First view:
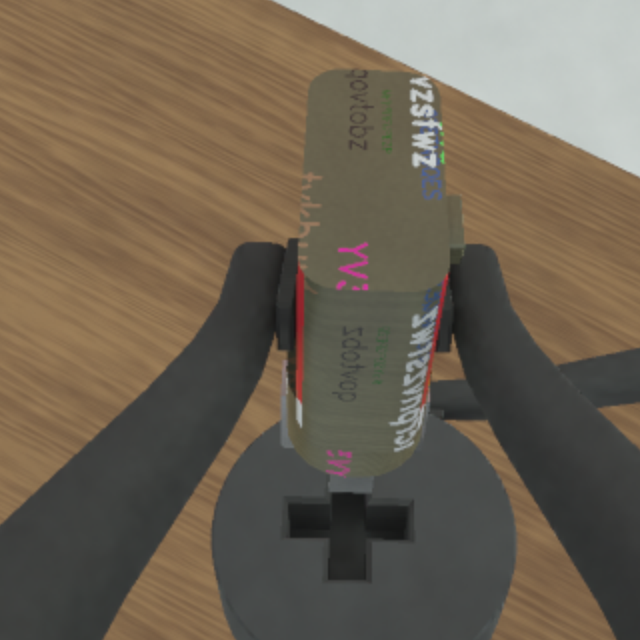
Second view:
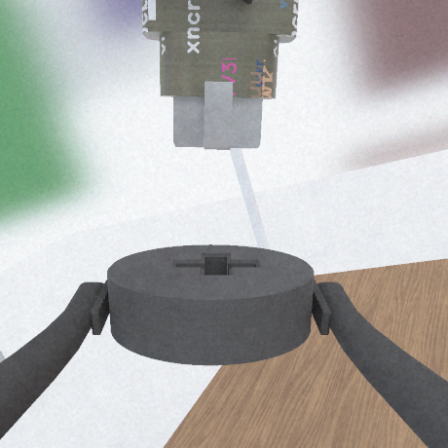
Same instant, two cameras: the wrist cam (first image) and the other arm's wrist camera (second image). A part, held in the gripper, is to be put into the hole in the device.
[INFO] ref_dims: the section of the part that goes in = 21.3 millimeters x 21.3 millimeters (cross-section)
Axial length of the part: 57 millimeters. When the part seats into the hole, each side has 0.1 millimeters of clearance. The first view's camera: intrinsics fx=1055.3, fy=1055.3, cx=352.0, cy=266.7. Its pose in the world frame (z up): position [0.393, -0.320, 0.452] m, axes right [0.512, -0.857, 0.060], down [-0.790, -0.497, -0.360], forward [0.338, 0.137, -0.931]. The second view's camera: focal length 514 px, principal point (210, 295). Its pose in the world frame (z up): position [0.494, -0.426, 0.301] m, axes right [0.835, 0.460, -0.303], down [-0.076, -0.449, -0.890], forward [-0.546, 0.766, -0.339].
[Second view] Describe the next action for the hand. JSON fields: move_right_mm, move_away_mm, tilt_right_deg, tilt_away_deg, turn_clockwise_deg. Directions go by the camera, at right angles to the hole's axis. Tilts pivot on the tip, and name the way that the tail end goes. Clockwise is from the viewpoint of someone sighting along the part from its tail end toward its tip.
{"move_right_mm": 0.0, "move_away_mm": 0.1, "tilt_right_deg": -1, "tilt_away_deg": 2, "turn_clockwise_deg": 0}
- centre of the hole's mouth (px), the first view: (348, 519)
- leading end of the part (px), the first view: (351, 433)
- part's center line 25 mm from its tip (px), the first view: (359, 337)
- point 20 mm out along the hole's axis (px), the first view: (349, 464)
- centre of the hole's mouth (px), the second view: (216, 263)
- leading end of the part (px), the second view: (216, 146)
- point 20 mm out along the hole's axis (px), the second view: (216, 187)
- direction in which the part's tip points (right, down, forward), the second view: [-0.02, 0.94, 0.34]
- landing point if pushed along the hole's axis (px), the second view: (216, 263)
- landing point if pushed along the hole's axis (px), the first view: (348, 519)

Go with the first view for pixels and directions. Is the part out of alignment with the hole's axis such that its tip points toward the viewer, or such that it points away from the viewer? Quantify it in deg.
1° toward
